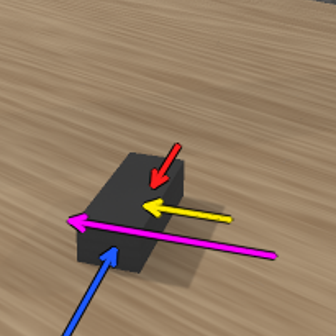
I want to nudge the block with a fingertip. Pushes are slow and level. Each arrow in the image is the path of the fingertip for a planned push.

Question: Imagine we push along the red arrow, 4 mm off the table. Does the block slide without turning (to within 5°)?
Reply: Yes
